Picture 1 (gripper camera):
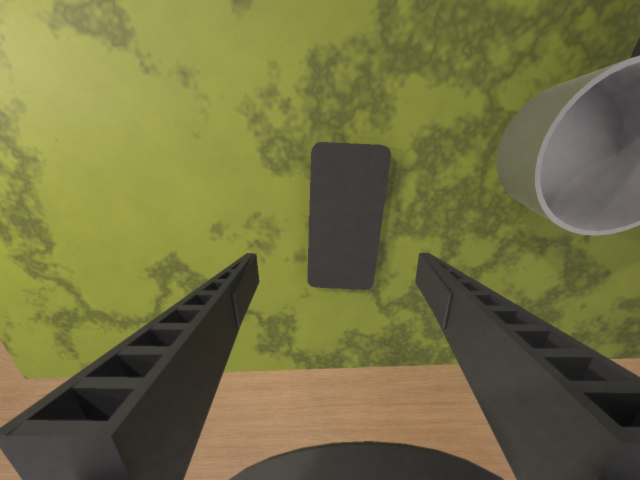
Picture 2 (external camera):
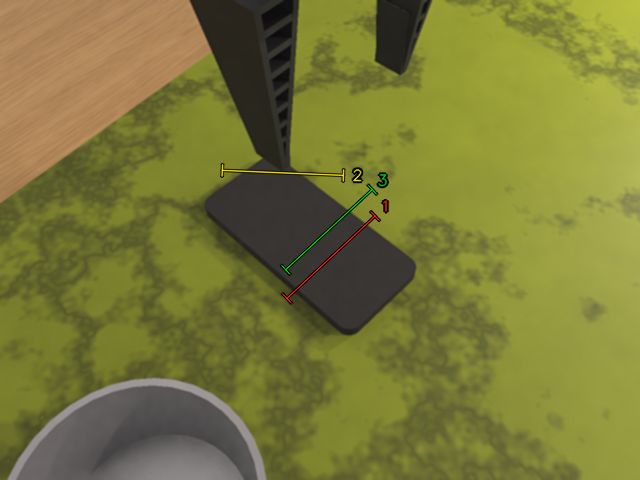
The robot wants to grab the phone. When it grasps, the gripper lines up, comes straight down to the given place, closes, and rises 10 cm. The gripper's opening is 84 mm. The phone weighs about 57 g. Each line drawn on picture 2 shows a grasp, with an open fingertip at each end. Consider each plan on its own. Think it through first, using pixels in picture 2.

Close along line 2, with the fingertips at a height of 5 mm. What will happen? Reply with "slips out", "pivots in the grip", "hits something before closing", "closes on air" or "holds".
Open fingertips: (222, 170) and (343, 175)
Way in: clear.
The fingers overlap it by 3 mm from their tips.
They meet a corner or a slope.
That's too steep for friction to hold.
Answer: slips out

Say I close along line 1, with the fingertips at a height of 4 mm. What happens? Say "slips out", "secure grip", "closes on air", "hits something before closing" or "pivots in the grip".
Open fingertips: (286, 298) and (375, 216)
Way in: clear.
The fingers overlap it by 4 mm from their tips.
Width at the pads: 64 mm
Once gripped, the pads press on it head-on.
Weight: about 57 g
Center of mass: (306, 237), 22 mm horizontally from the middle of where it's gripped
The pads can hold that.
Answer: secure grip
